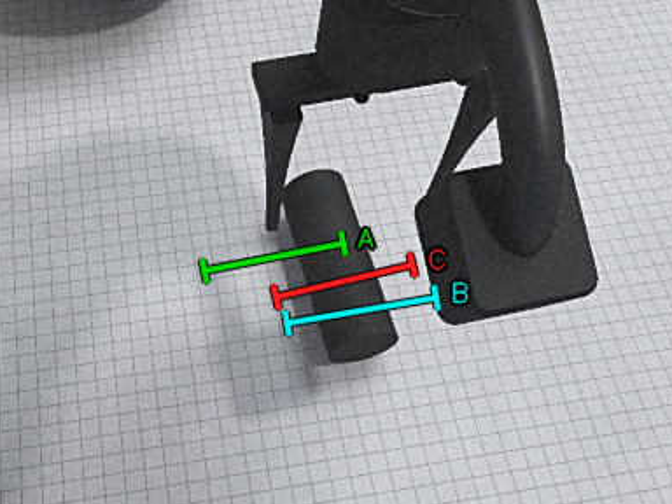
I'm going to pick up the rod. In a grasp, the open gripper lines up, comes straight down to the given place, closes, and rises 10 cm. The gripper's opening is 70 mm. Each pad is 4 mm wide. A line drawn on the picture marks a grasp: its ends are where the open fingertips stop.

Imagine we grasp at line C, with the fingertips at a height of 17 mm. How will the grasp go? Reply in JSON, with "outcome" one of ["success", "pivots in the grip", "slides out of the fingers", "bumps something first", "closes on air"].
{"outcome": "success"}
